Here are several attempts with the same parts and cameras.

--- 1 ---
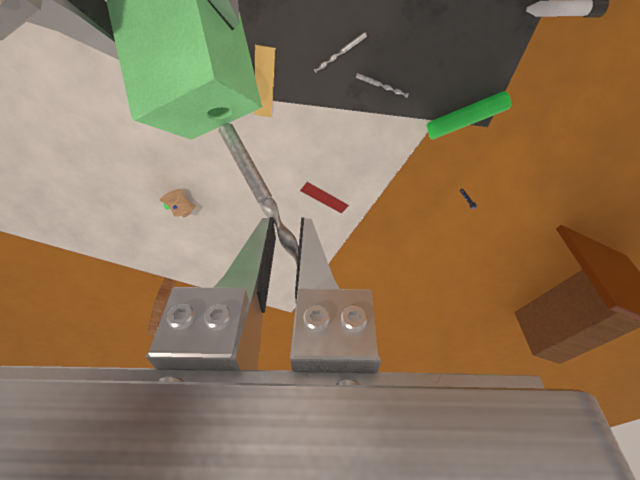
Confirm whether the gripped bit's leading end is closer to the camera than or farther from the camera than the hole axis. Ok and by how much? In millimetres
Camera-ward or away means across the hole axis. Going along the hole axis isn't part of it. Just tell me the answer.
farther, 6 mm

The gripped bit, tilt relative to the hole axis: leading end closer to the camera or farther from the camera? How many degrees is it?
farther, 3 deg

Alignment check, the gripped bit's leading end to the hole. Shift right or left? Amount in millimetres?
left, 1 mm
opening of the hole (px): (219,113)
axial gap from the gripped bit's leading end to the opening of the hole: 2 mm

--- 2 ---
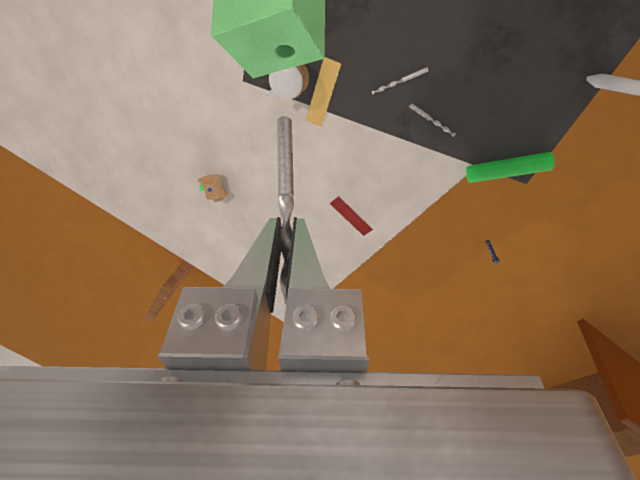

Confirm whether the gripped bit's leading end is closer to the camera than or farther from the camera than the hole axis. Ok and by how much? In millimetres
farther, 4 mm

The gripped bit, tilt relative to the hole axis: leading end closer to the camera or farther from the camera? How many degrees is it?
farther, 3 deg

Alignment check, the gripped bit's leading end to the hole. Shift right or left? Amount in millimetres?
0 mm
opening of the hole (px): (285,53)
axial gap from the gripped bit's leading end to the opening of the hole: 23 mm

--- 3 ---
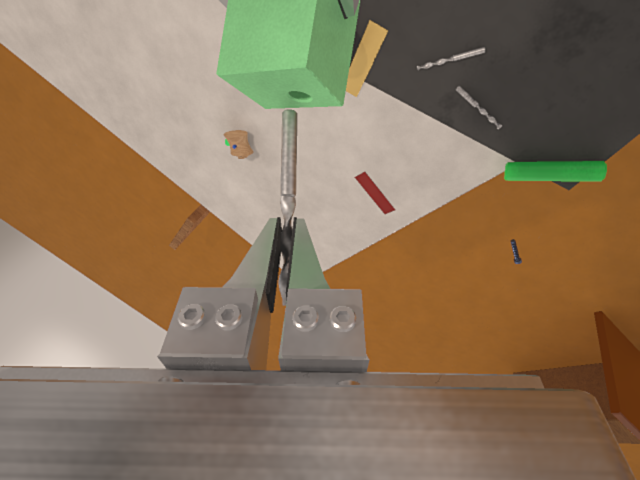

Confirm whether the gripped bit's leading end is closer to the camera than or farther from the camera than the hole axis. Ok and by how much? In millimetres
farther, 9 mm

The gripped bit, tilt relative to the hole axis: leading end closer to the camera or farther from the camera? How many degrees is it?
farther, 4 deg

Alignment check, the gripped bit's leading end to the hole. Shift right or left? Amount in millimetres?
right, 2 mm
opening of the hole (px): (299,97)
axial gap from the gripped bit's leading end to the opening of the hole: 2 mm

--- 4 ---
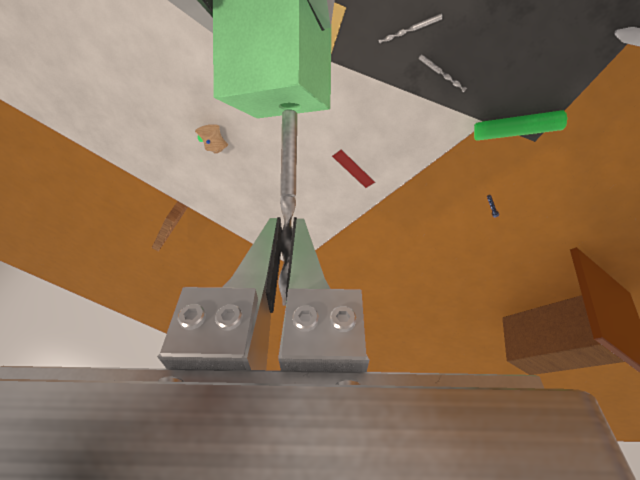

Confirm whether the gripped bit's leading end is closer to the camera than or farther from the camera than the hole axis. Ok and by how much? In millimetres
closer, 2 mm

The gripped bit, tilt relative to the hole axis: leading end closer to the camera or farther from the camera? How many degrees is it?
farther, 7 deg

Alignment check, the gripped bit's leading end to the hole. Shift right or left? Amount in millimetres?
0 mm
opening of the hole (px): (290,106)
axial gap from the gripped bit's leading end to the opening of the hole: 2 mm

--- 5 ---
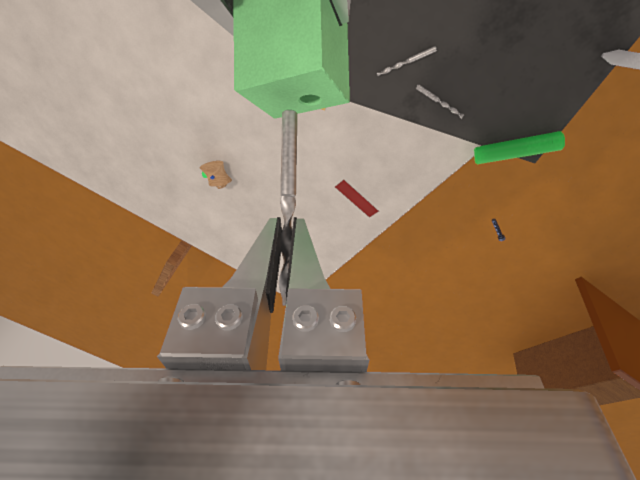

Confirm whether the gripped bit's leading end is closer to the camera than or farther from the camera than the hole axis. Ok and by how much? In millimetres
closer, 1 mm

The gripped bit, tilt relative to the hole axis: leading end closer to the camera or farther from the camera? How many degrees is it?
0 deg

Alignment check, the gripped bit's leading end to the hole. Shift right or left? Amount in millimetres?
right, 7 mm
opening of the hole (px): (310,100)
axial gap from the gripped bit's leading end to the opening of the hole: 4 mm

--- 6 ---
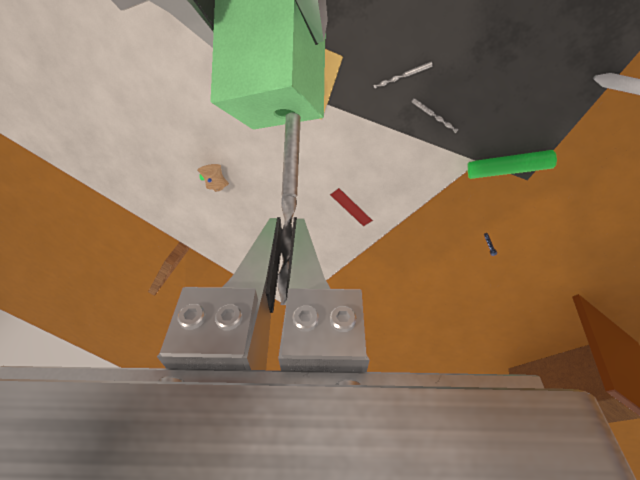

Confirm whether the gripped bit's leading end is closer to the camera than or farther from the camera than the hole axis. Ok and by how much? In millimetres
closer, 3 mm

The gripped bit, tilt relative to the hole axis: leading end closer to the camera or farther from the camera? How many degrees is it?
farther, 3 deg

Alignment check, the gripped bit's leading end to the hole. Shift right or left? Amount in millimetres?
left, 3 mm
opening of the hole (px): (284,114)
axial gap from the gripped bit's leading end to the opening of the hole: 2 mm
